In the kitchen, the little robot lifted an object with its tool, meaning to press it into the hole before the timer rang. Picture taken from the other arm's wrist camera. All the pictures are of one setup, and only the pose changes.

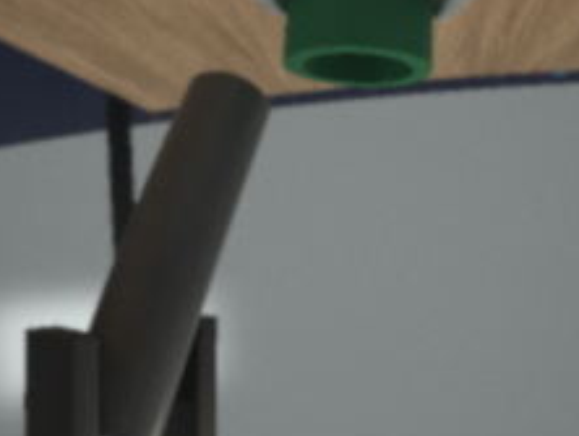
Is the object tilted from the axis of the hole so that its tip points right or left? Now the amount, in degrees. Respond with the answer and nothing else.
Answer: 13 deg right
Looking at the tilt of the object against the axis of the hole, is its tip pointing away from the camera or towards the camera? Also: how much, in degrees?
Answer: 23 deg away
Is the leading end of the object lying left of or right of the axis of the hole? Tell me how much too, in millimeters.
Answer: 31 mm left

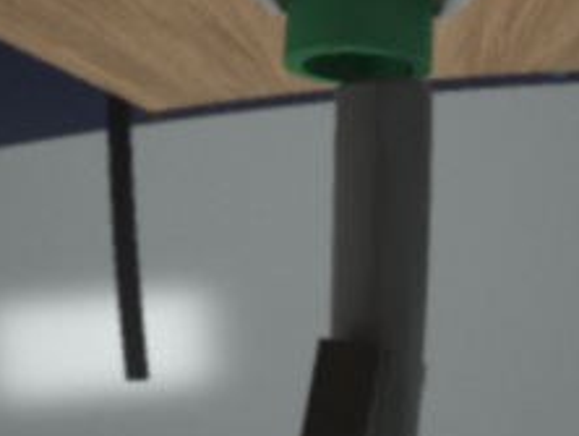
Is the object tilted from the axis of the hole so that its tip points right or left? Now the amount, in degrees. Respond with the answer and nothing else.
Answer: 1 deg left
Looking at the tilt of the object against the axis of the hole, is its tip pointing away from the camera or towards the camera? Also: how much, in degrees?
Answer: 4 deg towards
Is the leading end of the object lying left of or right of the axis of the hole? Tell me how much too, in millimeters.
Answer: 6 mm right

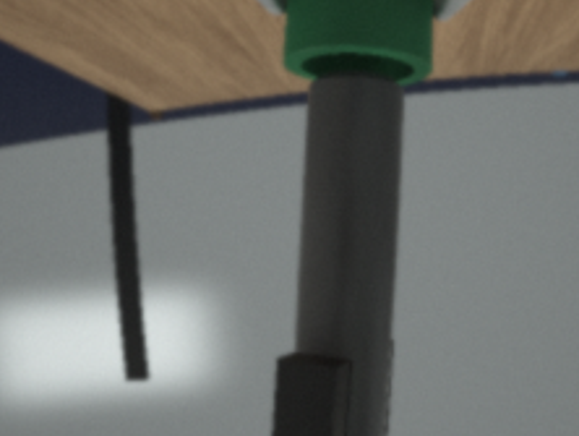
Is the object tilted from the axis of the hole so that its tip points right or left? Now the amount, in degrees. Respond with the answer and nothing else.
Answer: 0 deg
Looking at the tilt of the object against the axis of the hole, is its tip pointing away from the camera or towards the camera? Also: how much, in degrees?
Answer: 0 deg
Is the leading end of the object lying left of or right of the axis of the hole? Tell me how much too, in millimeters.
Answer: 0 mm

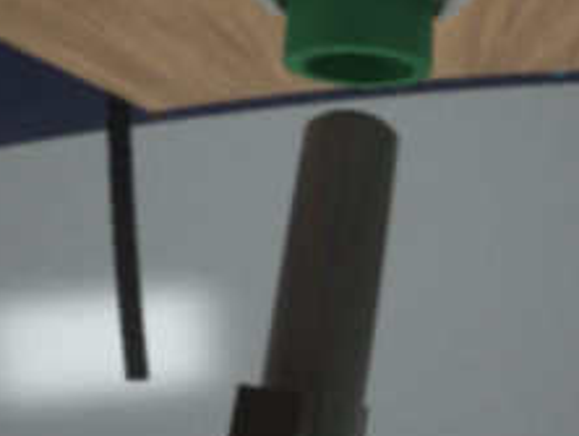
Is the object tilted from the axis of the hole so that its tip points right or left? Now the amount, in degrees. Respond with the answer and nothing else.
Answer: 5 deg right
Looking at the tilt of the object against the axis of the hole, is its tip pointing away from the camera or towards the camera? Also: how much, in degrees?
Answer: 16 deg away
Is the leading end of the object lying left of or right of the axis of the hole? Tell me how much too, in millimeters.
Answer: 0 mm

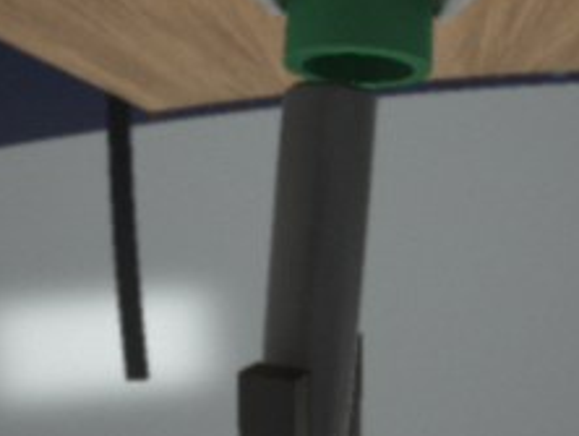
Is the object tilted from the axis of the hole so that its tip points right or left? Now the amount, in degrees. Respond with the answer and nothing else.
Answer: 2 deg right
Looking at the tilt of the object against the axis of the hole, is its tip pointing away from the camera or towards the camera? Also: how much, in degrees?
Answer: 1 deg towards
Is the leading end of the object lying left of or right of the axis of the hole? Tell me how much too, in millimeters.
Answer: 6 mm left

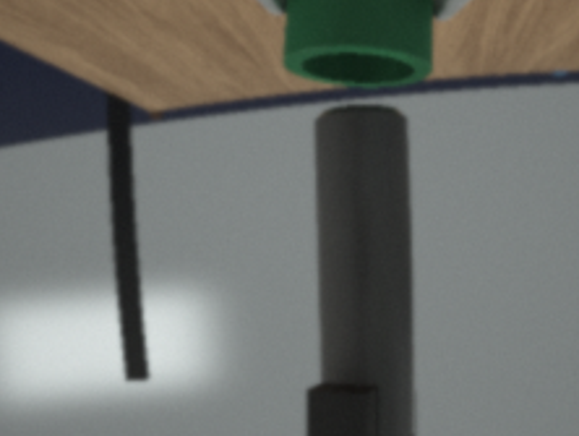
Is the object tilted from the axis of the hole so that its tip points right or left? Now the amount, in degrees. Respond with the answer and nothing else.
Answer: 5 deg left
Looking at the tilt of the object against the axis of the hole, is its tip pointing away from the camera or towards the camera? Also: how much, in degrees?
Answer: 1 deg away
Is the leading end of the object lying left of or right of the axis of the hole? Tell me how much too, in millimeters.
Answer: 1 mm right
